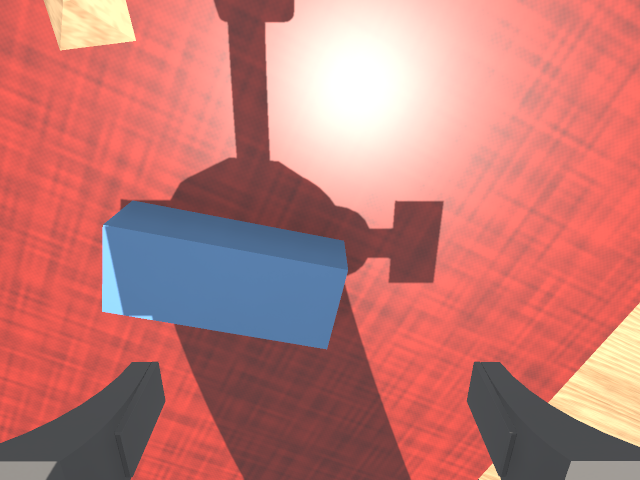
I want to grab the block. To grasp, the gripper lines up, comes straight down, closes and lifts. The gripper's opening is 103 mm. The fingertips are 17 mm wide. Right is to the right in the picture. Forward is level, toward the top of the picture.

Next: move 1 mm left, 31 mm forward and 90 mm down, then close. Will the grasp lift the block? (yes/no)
no

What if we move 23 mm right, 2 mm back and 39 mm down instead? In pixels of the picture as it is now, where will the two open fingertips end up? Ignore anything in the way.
(248, 320) and (493, 320)

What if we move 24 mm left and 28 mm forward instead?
(70, 310) and (403, 311)

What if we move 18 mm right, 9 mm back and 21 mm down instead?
(229, 361) and (494, 361)

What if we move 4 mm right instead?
(174, 381) and (481, 381)
